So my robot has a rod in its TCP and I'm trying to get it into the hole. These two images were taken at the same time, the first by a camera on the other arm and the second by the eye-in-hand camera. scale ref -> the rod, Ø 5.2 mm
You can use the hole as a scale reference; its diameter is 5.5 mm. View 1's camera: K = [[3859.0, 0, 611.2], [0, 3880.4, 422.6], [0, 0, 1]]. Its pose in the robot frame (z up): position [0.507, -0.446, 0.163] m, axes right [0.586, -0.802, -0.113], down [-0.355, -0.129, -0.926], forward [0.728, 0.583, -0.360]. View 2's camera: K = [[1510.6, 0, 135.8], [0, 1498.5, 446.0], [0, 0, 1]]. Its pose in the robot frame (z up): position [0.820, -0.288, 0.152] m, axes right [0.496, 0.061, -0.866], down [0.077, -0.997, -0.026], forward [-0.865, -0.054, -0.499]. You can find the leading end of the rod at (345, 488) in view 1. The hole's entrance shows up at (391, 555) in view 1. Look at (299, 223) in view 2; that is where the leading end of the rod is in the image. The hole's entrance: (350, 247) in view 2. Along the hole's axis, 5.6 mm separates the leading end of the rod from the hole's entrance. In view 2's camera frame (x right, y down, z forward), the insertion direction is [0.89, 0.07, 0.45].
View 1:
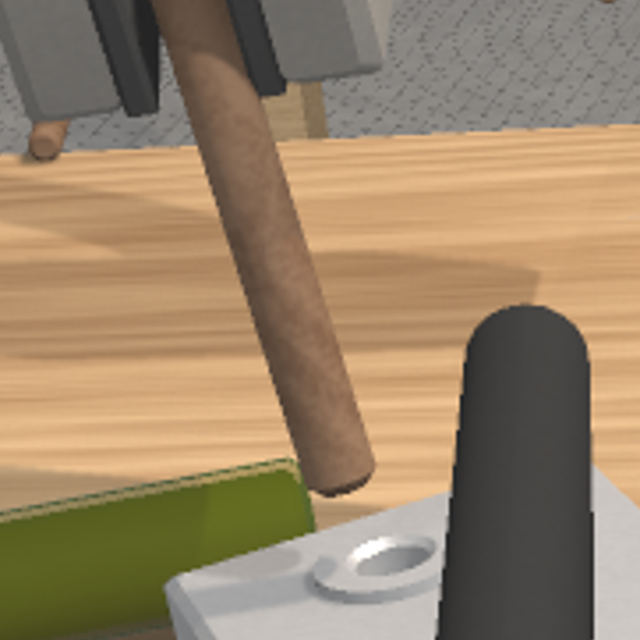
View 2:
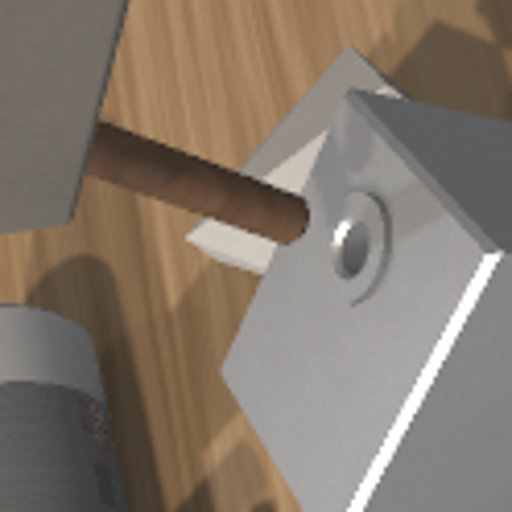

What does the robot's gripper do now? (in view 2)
Swing the rod's rear end 9° down in the image, pivoting on its tip. Shift the rod 1.6 mm down in the image and 1.5 mm towards the camera. Then slide it straight in.
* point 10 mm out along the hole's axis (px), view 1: (362, 427)
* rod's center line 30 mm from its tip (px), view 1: (217, 84)
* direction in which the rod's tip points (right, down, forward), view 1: [0.28, 0.93, 0.25]
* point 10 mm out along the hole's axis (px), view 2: (267, 234)
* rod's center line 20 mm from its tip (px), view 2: (132, 161)
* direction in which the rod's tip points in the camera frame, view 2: [0.85, 0.22, 0.49]
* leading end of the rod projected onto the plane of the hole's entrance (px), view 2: (345, 230)
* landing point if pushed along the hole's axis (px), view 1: (361, 559)
